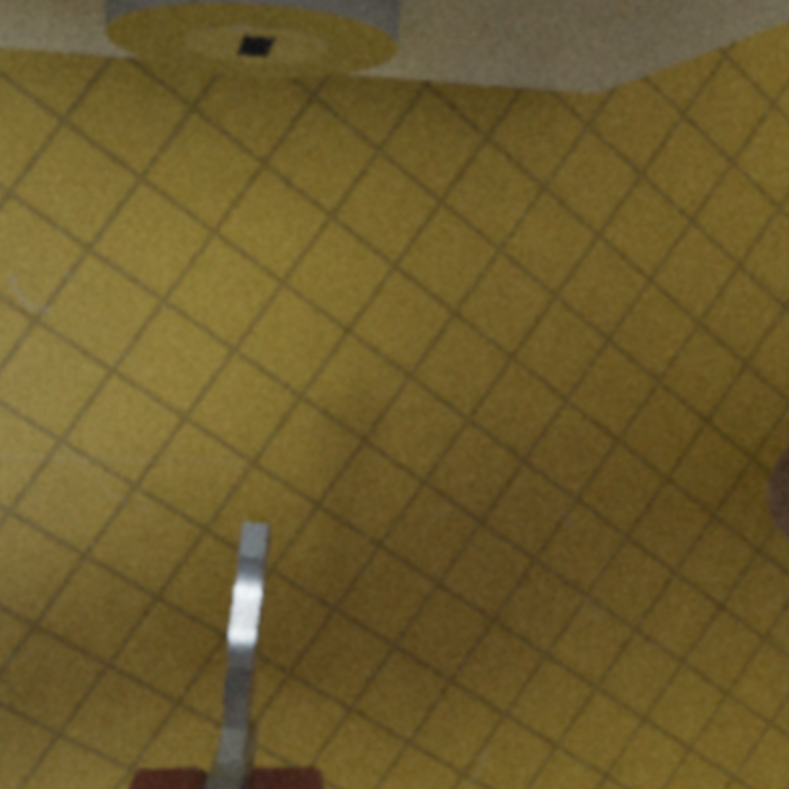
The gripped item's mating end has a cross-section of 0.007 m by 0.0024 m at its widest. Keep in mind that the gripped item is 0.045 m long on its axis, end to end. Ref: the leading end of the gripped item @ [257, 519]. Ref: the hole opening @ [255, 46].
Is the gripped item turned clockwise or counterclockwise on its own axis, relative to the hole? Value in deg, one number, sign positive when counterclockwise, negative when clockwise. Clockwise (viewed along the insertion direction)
+14
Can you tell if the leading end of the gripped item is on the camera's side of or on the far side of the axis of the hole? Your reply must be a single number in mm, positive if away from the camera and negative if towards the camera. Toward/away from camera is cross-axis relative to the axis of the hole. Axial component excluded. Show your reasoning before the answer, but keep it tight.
Tip at [257, 519], hole at [255, 46]
Gap along the axis ≈ 44.3 mm
Pushed straight in, it lands at [256, 50]
Its miss has a component of 3.7 px away from the camera
Scale that way ≈ 2.72 px/mm
Offset = 3.7 / 2.72 = 1.4 mm
Final answer: +1.4
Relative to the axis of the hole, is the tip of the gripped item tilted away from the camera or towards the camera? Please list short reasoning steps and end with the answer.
If it were straight, the gripped item would be seen about 107° from end-on
It's seen about 112° from end-on
Its rear end leans 112 - 107 = 5° away from the camera, so its tip points towards the camera
Final answer: Towards
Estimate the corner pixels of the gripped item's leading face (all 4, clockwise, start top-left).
[247, 514], [270, 517], [268, 524], [243, 521]
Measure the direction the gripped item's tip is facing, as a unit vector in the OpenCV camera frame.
[0.13, -0.97, -0.19]
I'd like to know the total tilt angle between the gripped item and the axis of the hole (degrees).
7 degrees
